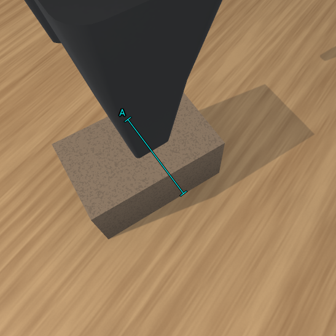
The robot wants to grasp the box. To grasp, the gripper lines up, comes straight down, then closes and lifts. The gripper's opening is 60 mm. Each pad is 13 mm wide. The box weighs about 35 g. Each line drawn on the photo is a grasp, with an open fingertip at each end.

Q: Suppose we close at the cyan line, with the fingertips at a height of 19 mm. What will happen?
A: It's held firmly, and lifts cleanly.
